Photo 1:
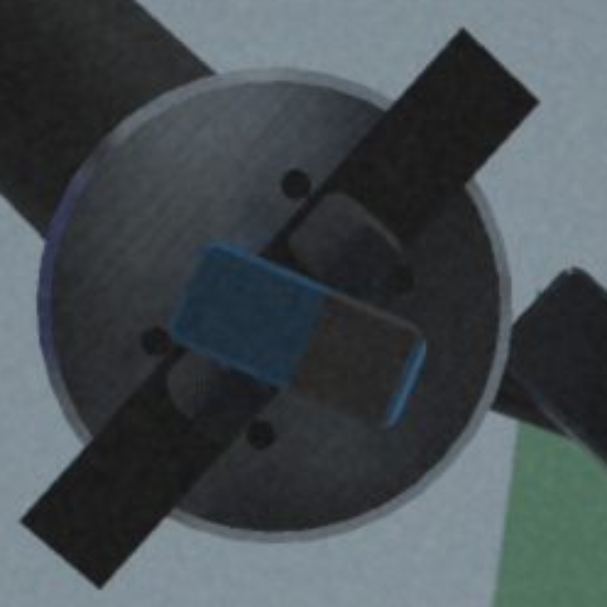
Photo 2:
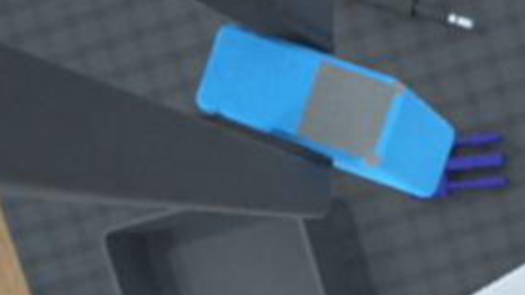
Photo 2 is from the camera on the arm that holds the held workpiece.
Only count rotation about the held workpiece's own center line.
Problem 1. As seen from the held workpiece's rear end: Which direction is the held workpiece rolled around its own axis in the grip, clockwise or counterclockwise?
clockwise
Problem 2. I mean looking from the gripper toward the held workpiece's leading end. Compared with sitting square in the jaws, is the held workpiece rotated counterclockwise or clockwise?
clockwise
